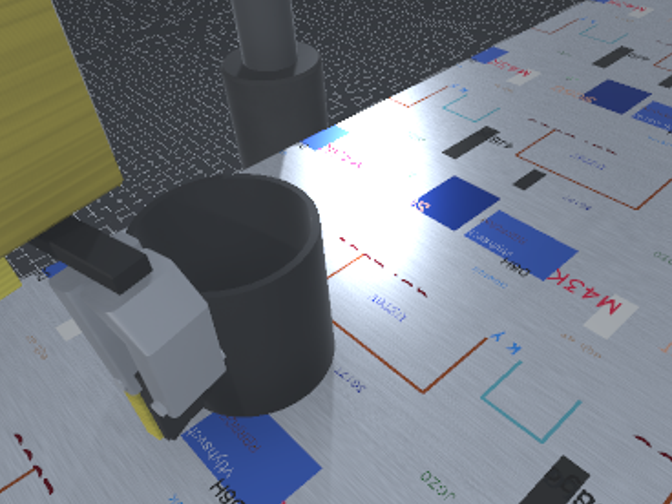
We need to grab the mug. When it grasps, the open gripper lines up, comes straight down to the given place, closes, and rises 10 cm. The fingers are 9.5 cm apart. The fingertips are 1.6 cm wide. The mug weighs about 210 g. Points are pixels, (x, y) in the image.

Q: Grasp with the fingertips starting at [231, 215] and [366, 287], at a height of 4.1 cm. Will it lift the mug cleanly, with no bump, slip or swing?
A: No
